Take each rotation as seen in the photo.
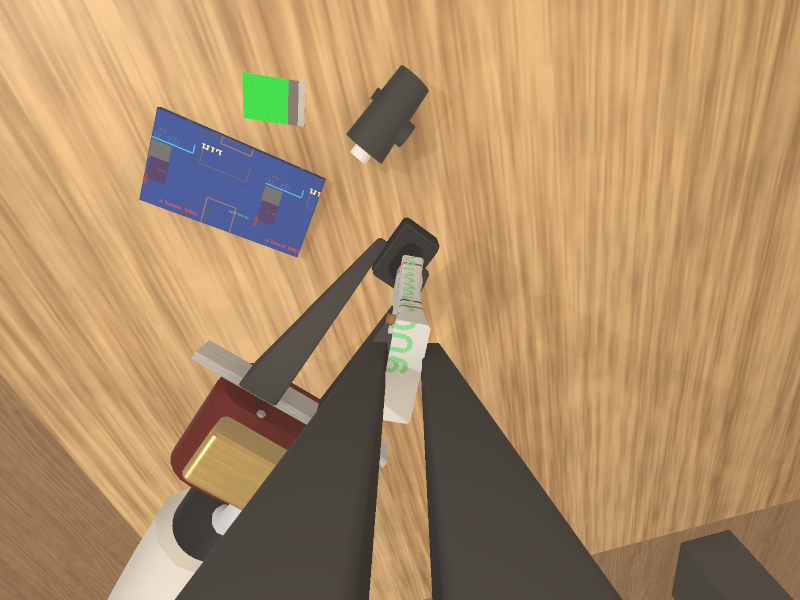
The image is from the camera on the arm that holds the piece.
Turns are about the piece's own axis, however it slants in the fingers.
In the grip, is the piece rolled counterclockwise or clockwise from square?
clockwise
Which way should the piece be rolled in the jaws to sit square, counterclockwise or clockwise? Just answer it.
counterclockwise
